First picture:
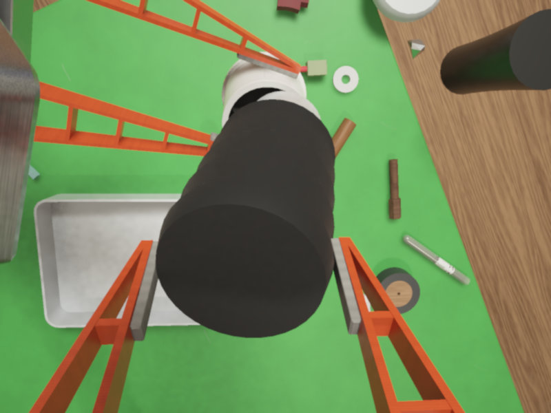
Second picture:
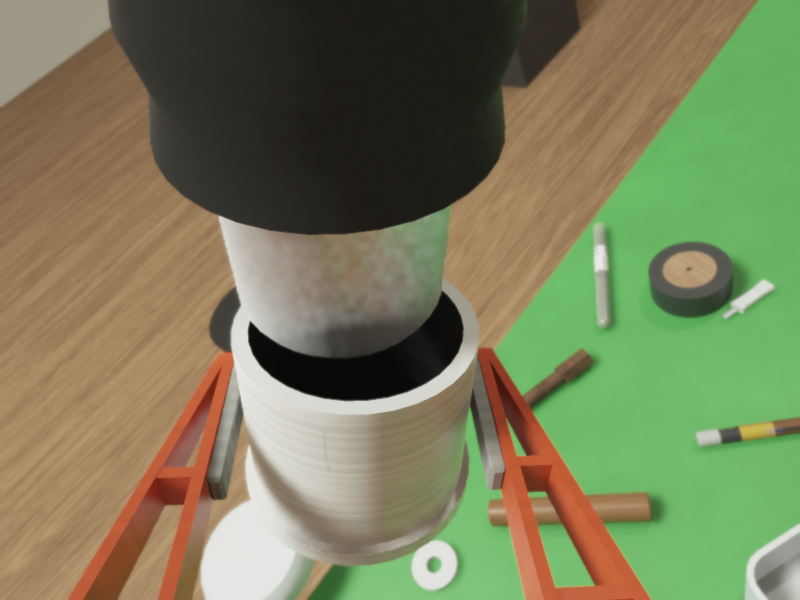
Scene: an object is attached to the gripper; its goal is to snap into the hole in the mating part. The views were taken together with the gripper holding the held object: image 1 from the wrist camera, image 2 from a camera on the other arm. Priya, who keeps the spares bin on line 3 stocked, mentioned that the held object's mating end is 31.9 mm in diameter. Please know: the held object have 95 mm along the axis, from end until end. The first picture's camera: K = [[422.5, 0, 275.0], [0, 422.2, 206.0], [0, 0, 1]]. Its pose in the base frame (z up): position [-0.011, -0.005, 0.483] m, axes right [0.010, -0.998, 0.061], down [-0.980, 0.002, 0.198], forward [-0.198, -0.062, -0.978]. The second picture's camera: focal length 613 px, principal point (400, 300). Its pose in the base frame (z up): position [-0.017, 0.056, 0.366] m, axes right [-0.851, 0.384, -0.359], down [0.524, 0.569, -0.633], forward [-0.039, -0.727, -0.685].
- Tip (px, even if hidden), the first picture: (284, 128)
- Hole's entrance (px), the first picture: (266, 124)
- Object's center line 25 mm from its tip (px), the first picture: (276, 152)
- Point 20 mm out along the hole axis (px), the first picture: (268, 147)
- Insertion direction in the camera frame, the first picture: [-0.06, -0.59, 0.80]
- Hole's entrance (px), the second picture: (356, 323)
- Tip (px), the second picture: (341, 281)
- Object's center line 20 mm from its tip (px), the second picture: (335, 179)
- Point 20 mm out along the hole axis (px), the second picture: (354, 207)
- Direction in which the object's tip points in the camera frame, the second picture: [-0.03, 0.66, 0.75]
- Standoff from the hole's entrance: 3.2 mm
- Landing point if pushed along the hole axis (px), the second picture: (342, 297)
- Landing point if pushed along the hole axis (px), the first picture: (283, 124)
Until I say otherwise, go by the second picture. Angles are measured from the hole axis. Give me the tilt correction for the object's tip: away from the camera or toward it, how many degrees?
Toward the camera, 12°
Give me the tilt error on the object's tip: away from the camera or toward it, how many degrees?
Away from the camera, 12°
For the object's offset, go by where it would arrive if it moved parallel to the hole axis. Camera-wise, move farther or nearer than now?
Nearer
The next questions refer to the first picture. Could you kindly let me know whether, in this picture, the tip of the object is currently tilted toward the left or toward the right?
The tip is tilted toward the right.
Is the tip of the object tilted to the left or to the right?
The tip is tilted to the right.
